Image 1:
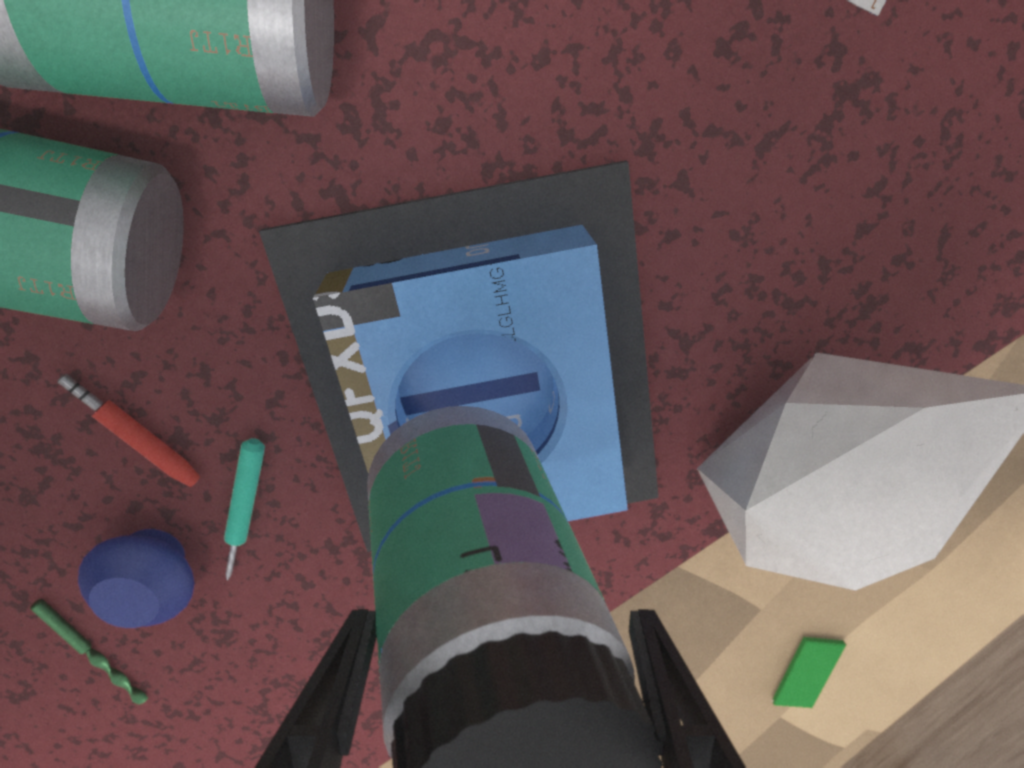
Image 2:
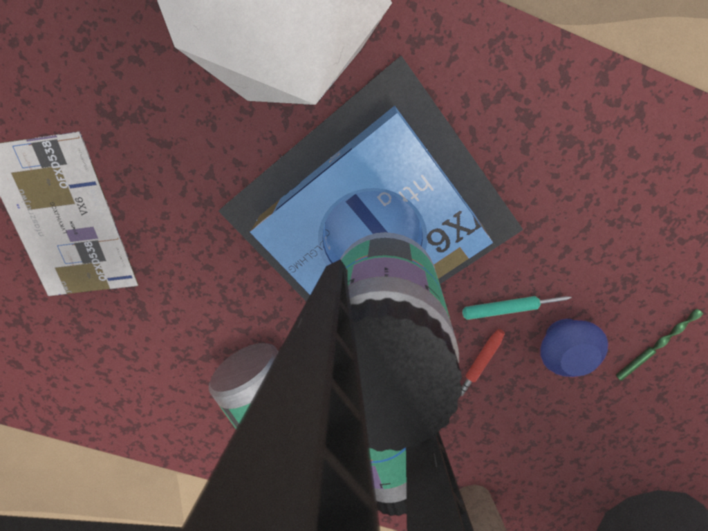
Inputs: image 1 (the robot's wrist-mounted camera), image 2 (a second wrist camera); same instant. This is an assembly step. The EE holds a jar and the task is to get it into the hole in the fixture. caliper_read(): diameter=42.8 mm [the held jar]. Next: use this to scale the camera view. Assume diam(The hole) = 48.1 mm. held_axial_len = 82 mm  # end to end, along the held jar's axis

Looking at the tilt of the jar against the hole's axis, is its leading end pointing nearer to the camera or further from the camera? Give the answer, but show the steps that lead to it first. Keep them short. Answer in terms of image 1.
If it were straight, the jar would be seen about 34° from end-on
It's seen about 36° from end-on
Its tail end leans 36 - 34 = 2° further from the camera, so its leading end points nearer to the camera
Answer: nearer
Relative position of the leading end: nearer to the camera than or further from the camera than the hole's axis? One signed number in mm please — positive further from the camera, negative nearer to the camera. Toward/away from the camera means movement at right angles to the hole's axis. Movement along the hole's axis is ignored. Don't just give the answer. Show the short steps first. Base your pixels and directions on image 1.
Image 1: leading end at (453, 476), hole at (478, 413)
Image 2: leading end at (385, 280), hole at (372, 241)
Let g be the gap along the axis, d the offset away from image 1's camera, and s the offset to the right in image 1
s ≈ -7.3 mm
In image 1 it looks 15.4 mm out along the axis: 0.48 g + 0.88 d + 0.03 s = 15.4
In image 2 it looks 16.7 mm out along the axis: 0.39 g - 0.42 d - 0.82 s = 16.7
Solving: g = 29.3 mm, d = 1.7 mm
Answer: 1.7
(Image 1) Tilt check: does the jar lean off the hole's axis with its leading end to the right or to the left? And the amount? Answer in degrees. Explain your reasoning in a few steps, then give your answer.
Leading end at (453, 476)
50 mm back along its center line: (492, 627)
If it were straight, that would be at (453, 625)
The difference has a component of 38.2 px to the right
At about 5.34 px/mm, that's 38.2 / 5.34 = 7.2 mm
Its tail end leans asin(7.2 / 50) = 8° that way, so its leading end points to the left
Answer: 8 degrees left
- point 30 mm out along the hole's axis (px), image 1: (482, 470)
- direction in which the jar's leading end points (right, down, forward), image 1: [-0.22, -0.46, 0.86]
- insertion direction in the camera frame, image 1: [-0.08, -0.44, 0.90]
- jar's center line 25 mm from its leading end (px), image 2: (384, 302)
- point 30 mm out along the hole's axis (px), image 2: (373, 269)
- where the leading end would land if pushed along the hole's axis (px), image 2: (383, 251)
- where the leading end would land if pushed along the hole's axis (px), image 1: (453, 419)
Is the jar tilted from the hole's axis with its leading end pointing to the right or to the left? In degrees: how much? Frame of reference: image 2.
2 degrees right
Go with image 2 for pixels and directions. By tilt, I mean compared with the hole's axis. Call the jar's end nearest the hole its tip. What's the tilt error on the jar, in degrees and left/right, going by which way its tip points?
2° right
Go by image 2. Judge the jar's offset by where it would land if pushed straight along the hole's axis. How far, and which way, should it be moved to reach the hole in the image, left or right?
4.8 mm left
